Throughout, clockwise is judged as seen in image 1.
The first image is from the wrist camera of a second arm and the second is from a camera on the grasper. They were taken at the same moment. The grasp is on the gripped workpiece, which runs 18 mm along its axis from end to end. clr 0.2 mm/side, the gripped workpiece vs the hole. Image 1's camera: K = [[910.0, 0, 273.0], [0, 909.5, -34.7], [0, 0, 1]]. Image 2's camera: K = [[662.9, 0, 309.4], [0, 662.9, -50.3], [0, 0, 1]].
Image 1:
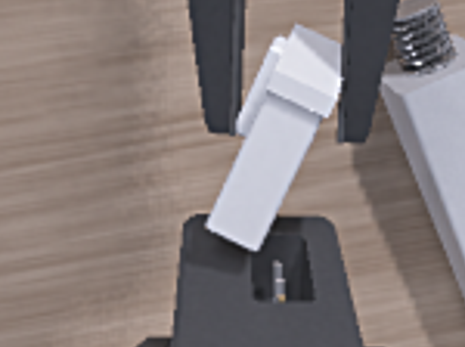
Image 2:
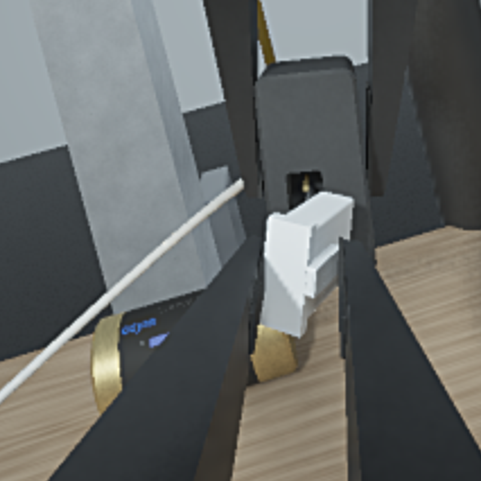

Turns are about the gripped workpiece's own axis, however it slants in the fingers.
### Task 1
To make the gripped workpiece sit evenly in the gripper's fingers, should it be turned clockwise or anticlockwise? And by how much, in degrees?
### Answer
Anticlockwise, 5 degrees
